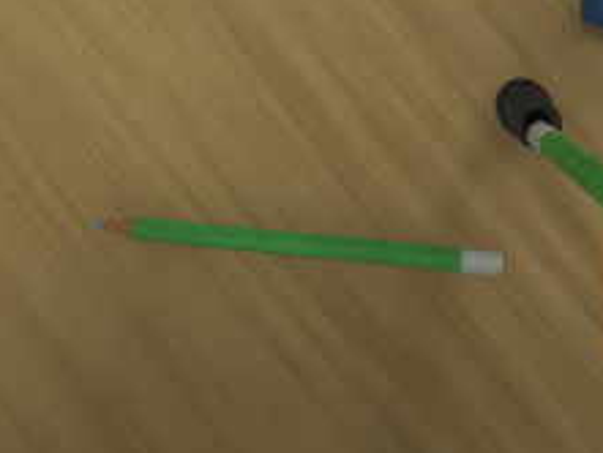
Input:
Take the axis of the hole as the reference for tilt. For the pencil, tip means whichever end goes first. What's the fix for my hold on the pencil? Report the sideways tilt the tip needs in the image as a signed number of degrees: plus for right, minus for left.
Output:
4°
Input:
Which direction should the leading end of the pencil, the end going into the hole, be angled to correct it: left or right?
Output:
right
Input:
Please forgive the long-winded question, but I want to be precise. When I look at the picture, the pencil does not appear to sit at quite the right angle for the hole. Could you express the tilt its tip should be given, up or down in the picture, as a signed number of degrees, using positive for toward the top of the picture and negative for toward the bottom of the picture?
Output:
+2°
